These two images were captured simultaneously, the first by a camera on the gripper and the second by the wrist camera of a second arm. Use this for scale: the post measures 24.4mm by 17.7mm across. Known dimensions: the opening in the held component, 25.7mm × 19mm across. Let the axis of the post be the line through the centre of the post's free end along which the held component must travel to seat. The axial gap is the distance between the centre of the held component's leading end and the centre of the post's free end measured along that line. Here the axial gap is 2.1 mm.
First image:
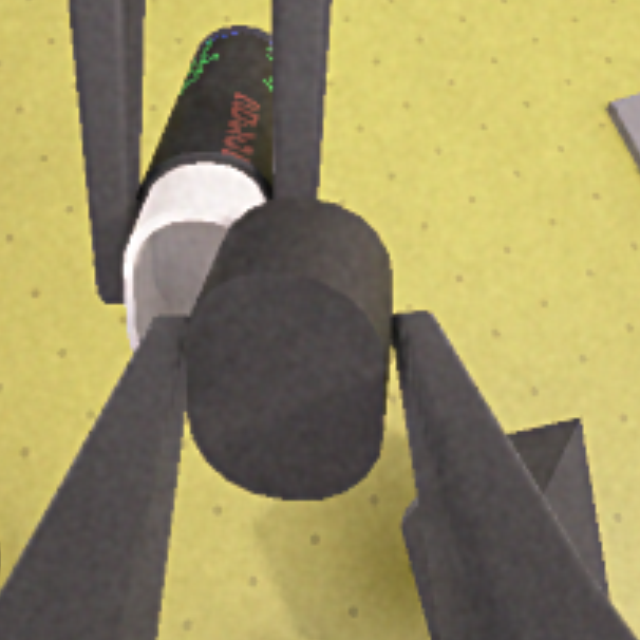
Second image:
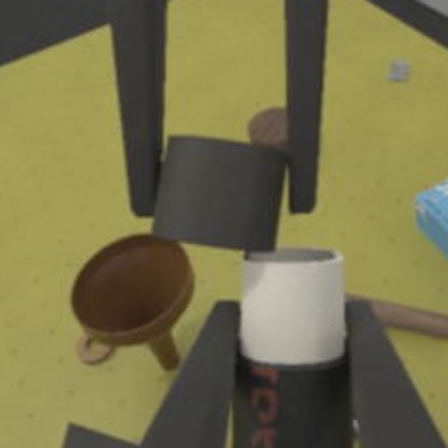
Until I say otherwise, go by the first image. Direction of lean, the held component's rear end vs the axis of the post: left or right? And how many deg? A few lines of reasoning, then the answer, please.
Leading end at (305, 300)
10 mm back along its center line: (293, 349)
If it were straight, that would be at (305, 344)
The difference has a component of 11.3 px left
At about 8.76 px/mm, that's 11.3 / 8.76 = 1.3 mm
Its rear end leans asin(1.3 / 10) = 7° that way, so its leading end points right
So: left, 7°

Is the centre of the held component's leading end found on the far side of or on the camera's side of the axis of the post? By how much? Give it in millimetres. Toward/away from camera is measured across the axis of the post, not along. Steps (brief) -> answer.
The first image: leading end at (305, 300), post at (195, 299)
The second image: leading end at (215, 243), post at (292, 254)
Let g be the gap along the axis, d the offset away from the first image's camera, and s the offset to the right in the first image
s ≈ 13.7 mm
In the first image it looks -2.5 mm out along the axis: 0.49 g + 0.87 d - 0.09 s = -2.5
In the second image it looks 2.0 mm out along the axis: 0.99 g + 0.12 d + 0.01 s = 2.0
Solving: g = 2.2 mm, d = -2.7 mm
So: camera's side, 2.7 mm

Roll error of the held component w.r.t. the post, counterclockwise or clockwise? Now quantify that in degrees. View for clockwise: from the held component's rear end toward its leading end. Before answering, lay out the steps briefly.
Across its leading end, its midline runs from (219, 294) to (393, 306)
Matched to the post, that would run from (219, 294) to (393, 306)
So it's rolled about 0°
So: 0°

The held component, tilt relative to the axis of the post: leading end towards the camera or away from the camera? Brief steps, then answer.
If it were straight, the held component would be seen about 29° from end-on
It's seen about 34° from end-on
Its rear end leans 34 - 29 = 5° away from the camera, so its leading end points towards the camera
So: towards
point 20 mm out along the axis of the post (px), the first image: (175, 392)
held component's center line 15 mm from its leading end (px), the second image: (228, 161)
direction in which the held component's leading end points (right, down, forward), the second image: [-0.14, 0.97, -0.18]
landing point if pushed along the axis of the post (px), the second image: (215, 255)
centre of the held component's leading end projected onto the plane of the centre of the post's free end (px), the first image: (305, 292)
